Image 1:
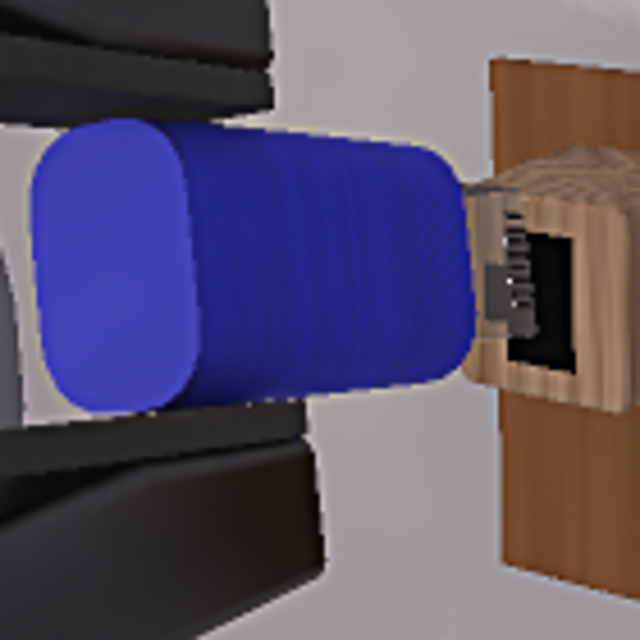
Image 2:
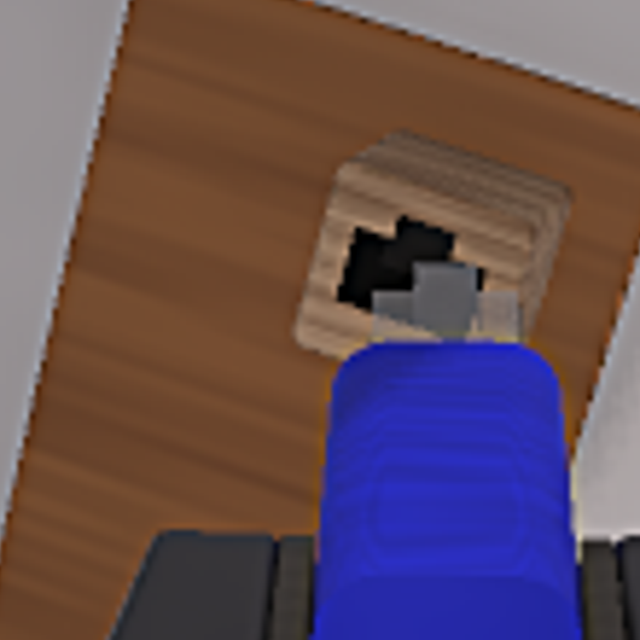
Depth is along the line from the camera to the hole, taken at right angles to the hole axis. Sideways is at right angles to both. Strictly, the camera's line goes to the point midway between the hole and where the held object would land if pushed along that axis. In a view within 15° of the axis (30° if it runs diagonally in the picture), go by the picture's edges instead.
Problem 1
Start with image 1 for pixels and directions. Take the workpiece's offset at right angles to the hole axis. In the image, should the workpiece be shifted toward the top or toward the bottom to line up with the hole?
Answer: Toward the bottom
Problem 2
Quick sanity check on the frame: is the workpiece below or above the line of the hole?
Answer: Above
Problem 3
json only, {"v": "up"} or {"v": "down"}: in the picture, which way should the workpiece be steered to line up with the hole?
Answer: {"v": "down"}
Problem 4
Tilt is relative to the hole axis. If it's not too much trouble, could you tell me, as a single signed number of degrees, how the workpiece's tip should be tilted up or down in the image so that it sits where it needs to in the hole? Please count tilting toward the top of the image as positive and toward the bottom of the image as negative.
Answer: +10°
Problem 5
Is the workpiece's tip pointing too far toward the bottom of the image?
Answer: Yes
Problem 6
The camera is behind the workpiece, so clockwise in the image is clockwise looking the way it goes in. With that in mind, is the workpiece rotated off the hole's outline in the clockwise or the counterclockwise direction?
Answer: It's rotated off in the counterclockwise direction.
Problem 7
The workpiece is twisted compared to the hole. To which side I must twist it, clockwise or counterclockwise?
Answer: Clockwise
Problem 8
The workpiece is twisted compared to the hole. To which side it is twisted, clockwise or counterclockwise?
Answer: Counterclockwise
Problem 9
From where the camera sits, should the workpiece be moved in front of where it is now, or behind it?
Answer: behind
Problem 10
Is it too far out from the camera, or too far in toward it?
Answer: Too far in toward the camera, 2.6 mm.
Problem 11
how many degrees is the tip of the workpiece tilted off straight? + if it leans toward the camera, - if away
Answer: -14°
